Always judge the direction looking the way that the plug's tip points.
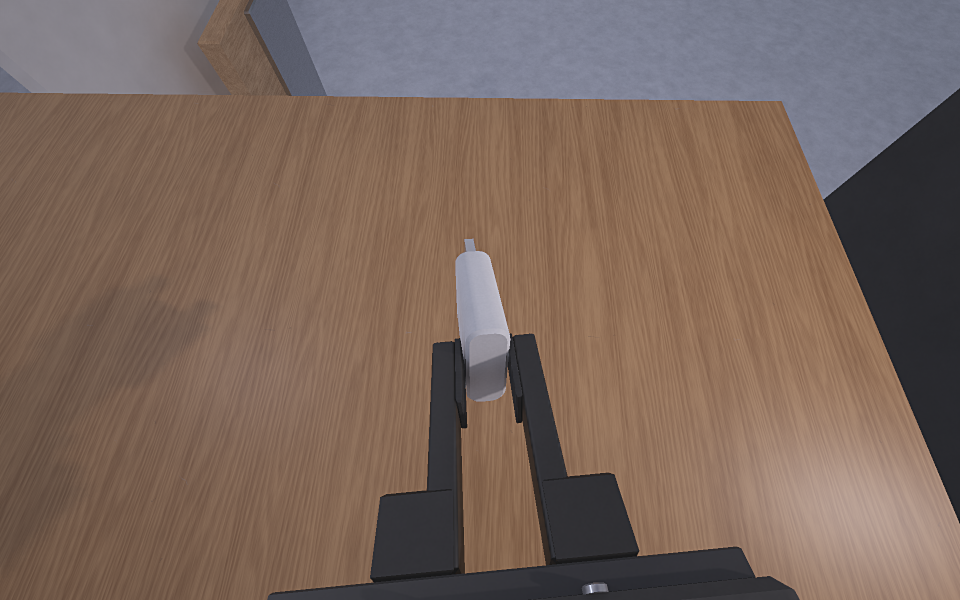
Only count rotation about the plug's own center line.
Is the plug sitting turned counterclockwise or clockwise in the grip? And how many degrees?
5 deg clockwise
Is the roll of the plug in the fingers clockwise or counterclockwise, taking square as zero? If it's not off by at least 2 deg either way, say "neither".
Clockwise
